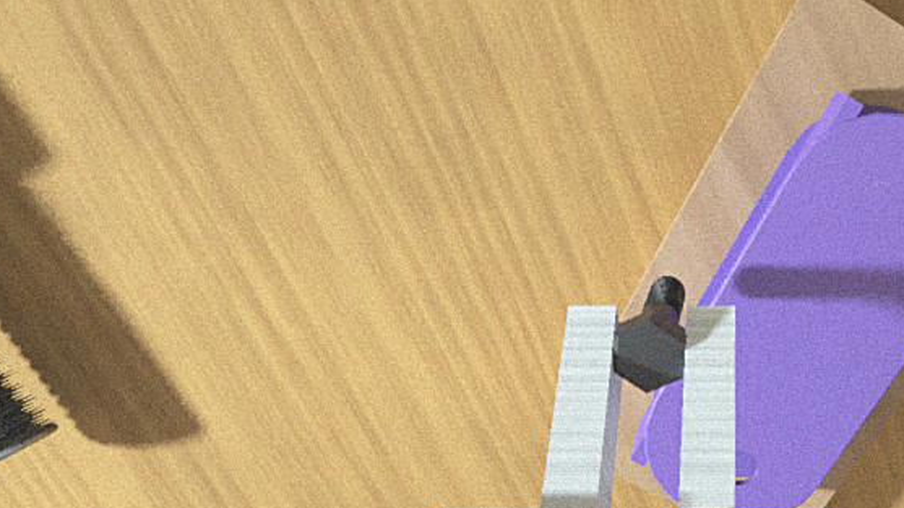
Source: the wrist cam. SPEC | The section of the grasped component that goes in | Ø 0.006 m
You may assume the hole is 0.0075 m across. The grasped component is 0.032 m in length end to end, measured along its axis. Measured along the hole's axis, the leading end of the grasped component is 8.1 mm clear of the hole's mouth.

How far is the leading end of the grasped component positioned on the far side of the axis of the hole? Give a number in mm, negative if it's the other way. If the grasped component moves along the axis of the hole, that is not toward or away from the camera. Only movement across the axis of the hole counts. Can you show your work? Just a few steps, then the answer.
Leading end at (668, 292), hole at (738, 468)
Gap along the axis ≈ 8.1 mm
Pushed straight in, it lands at (671, 279)
Its miss has a component of 181.7 px toward the camera
Scale that way ≈ 5.03 px/mm
Offset = 181.7 / 5.03 = 36.1 mm
Final answer: -36.1
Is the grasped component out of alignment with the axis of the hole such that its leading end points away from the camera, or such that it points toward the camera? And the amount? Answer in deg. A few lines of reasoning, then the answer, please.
If it were straight, the grasped component would be seen about 17° from end-on
It's seen about 16° from end-on
Its rear end leans 17 - 16 = 1° toward the camera, so its leading end points away from the camera
Final answer: Away, 1°
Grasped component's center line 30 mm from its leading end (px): (650, 351)
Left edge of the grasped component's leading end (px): (650, 290)
